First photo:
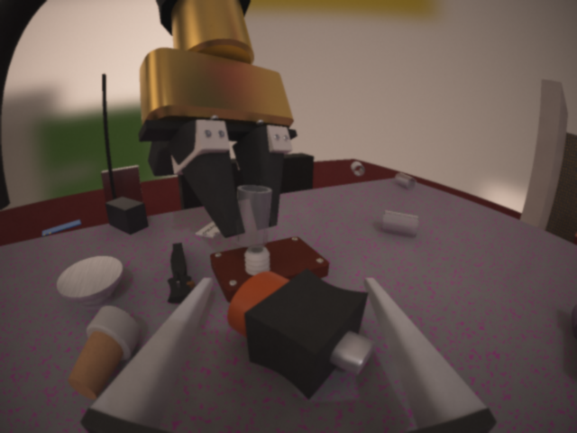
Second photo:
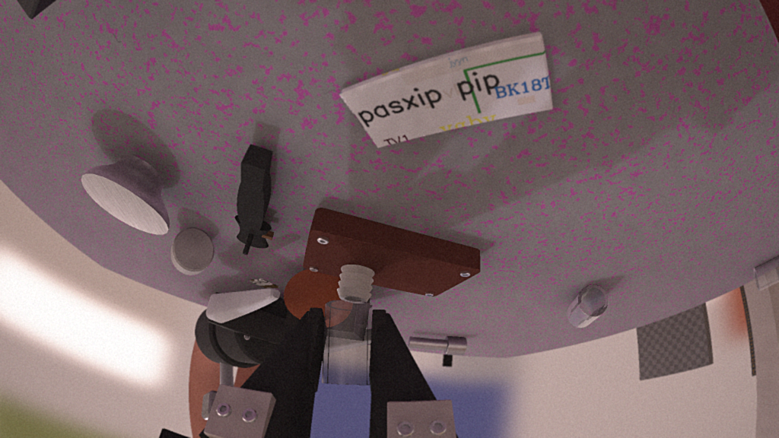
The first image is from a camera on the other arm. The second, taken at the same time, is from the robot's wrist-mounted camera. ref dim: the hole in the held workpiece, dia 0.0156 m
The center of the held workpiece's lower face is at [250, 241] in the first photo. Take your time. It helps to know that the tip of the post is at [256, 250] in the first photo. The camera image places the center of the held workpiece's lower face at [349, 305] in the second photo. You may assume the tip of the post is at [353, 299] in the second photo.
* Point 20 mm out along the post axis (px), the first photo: [256, 219]
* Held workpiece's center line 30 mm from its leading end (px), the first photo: [254, 192]
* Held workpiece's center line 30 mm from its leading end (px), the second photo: [347, 378]
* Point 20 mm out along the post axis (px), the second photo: [345, 345]
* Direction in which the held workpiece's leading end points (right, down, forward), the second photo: [-0.01, -0.87, 0.50]
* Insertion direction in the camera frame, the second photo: [0.11, -0.86, 0.50]
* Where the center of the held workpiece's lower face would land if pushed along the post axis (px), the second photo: [350, 296]
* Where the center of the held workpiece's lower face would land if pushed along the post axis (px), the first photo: [251, 247]

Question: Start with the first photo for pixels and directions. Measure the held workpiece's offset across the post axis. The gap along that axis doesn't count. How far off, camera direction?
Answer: 3.8 mm too far from the camera.

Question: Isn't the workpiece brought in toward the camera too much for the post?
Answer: No

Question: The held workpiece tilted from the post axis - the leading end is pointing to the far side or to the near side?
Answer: Near side

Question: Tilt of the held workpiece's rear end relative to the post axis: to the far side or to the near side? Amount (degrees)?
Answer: Far side, 4°

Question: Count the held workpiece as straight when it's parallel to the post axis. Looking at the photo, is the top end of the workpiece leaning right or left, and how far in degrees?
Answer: Right, 6°

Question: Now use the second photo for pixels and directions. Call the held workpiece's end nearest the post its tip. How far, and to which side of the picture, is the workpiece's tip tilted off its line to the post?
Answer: 7° to the left

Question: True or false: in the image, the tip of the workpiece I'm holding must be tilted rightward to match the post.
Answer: True
